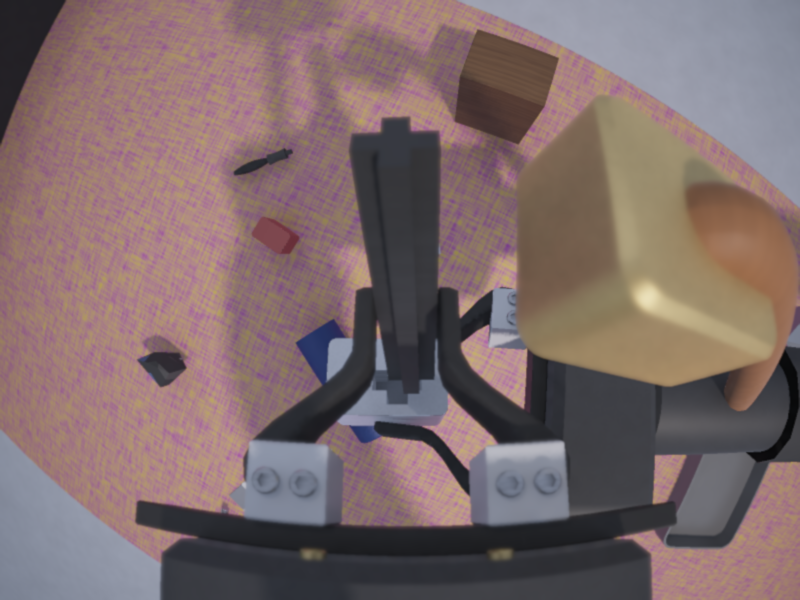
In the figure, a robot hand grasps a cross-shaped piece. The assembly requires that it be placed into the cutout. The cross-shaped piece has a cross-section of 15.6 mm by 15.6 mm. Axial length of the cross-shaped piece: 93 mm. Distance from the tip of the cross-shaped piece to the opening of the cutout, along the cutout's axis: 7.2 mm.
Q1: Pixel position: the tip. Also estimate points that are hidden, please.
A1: (411, 373)
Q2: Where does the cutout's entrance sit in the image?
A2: (397, 380)
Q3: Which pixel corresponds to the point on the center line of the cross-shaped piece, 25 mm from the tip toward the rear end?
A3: (409, 336)
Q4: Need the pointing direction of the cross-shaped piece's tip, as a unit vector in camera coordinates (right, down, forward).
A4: [0.05, 0.57, 0.82]
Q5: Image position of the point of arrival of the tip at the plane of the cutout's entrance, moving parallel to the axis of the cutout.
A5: (411, 378)
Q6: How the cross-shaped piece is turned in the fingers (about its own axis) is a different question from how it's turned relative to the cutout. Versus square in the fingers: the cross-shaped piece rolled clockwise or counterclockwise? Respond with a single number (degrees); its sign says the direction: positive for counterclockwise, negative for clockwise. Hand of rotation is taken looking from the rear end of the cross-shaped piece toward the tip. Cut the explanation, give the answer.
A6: 0
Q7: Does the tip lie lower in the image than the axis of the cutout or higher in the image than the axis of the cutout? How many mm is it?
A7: 0.8 mm higher
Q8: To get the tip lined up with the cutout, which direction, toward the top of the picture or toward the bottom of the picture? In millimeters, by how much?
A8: 0.8 mm down
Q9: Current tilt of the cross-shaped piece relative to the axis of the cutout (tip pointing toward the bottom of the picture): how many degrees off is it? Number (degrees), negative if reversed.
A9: 11
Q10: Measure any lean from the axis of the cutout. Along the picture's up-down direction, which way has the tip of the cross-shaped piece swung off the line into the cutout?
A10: Downward
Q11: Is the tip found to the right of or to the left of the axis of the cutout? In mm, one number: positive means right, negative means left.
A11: 5.1
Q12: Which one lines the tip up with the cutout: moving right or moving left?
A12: left
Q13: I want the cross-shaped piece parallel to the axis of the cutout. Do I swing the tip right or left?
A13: left
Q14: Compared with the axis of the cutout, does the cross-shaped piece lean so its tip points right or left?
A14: right
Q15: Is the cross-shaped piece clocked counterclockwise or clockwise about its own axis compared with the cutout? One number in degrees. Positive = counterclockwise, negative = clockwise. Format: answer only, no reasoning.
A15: 0
